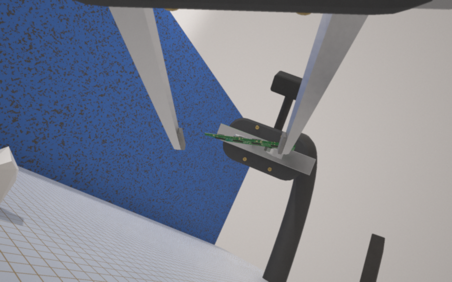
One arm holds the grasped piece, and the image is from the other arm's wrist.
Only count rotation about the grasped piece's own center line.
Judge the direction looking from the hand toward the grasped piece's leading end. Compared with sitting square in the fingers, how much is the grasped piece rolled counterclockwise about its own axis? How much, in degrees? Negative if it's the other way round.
-13
